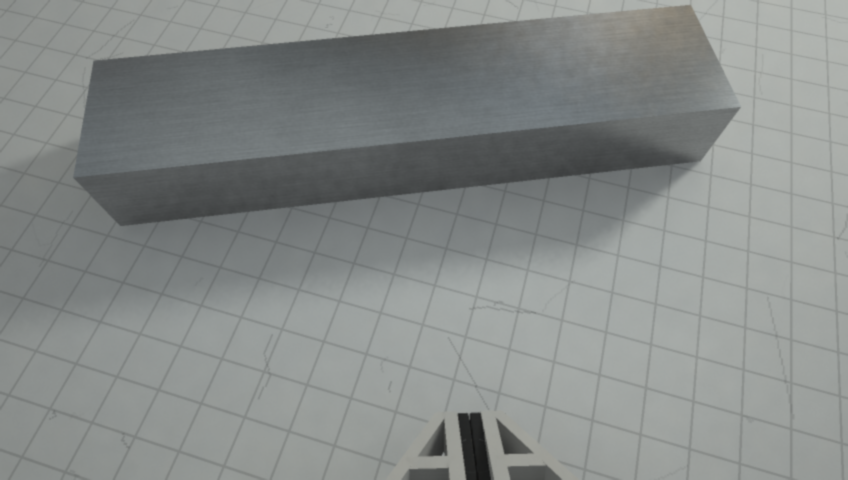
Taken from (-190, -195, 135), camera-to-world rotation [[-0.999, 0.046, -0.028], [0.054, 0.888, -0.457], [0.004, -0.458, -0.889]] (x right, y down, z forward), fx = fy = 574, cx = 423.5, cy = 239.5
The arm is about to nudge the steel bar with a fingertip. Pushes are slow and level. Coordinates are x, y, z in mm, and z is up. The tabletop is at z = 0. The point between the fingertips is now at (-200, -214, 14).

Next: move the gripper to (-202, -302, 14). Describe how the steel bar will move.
It slides, and turns counterclockwise by about 15° (seen from above).

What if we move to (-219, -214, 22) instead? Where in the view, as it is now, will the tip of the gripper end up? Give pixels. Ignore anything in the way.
(567, 415)

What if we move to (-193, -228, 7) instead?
(429, 368)

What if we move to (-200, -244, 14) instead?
(456, 291)
